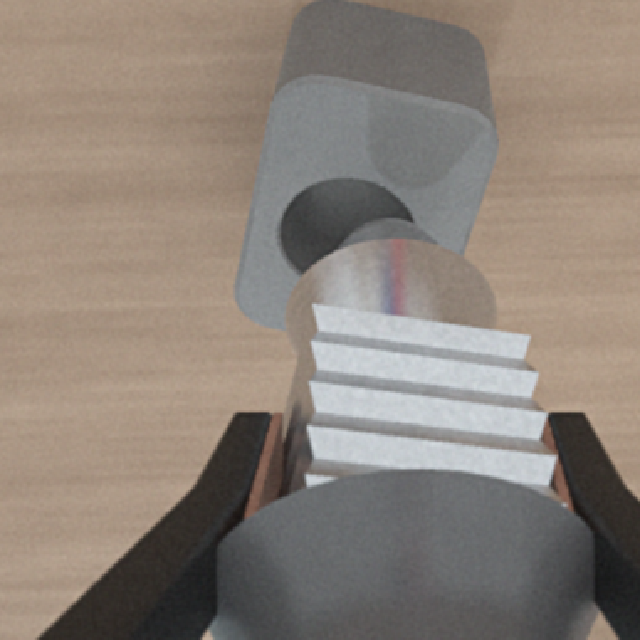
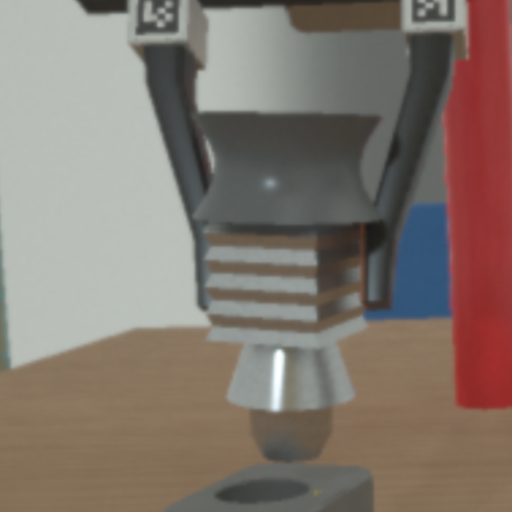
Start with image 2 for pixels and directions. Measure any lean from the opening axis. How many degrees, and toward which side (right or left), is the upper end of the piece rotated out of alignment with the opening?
2° to the right
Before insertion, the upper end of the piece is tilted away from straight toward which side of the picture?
Right
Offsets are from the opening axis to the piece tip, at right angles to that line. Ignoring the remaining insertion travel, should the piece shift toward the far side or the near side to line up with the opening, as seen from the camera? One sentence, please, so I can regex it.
It should shift toward the near side.
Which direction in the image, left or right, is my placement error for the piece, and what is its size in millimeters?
Right, 8.3 mm
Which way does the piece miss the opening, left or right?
right
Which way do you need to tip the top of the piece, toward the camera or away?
away
